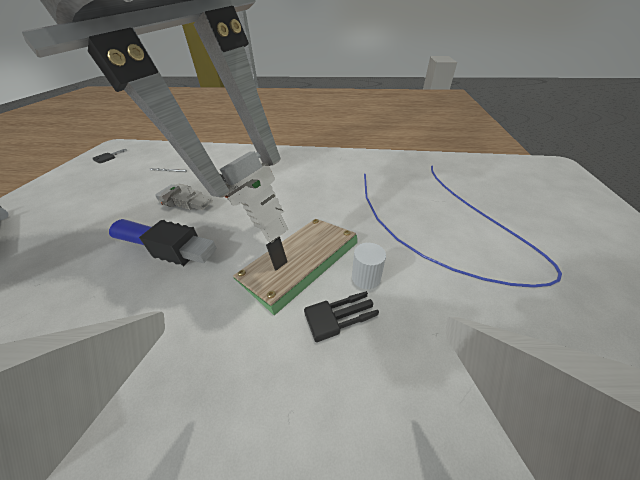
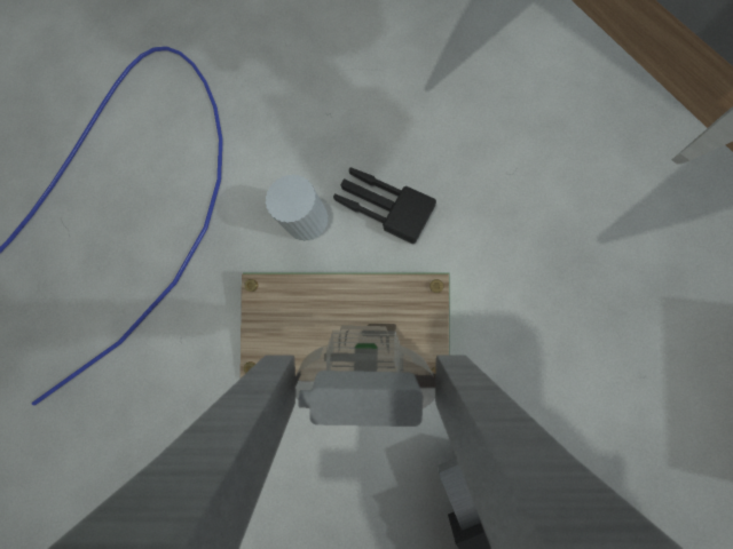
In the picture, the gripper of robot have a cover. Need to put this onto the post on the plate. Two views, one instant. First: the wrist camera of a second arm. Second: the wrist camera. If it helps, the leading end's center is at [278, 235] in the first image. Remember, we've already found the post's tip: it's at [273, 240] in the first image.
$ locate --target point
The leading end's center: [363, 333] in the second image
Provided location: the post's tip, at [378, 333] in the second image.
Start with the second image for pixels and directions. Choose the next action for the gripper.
Swing the cover's rear end 7° left and 7° up in the image, pivoting on its leading end. Shift the cover 5 mm right. Then slide it straight on.

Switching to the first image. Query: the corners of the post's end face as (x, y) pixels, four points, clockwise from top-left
[265, 245], [278, 236], [280, 237], [267, 246]

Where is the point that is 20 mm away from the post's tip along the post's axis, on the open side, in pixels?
[265, 217]

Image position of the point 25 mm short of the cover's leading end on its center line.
[262, 206]

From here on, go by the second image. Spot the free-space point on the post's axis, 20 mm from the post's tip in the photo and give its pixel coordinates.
[373, 342]

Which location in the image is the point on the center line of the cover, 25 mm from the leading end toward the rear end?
[364, 355]

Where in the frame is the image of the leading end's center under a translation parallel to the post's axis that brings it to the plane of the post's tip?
[363, 333]

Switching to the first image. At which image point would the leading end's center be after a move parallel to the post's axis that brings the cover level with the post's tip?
[278, 237]
